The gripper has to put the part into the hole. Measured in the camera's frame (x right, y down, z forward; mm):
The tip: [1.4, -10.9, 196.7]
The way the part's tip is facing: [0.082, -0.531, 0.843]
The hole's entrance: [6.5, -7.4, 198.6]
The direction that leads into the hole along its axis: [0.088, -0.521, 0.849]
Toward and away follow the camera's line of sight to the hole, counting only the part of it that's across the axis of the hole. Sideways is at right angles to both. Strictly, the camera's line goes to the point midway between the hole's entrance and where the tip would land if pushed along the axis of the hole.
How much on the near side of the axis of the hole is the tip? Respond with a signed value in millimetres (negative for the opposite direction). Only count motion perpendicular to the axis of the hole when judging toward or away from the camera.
3
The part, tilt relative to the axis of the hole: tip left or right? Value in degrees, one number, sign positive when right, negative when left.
0
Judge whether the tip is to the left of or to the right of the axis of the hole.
Left
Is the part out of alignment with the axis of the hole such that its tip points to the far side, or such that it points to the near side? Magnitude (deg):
Near side, 1°
